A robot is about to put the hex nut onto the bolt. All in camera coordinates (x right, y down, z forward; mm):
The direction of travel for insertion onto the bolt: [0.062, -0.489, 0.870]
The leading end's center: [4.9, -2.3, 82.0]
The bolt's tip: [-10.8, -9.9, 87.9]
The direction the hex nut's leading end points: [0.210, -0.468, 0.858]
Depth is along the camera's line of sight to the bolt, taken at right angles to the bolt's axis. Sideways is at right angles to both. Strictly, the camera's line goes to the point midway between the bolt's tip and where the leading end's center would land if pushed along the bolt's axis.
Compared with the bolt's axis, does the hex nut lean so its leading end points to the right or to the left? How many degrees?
right, 8.5°
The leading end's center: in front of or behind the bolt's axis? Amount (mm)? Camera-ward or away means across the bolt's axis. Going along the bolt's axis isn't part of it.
0 mm
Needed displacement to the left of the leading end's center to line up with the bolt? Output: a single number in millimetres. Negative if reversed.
17
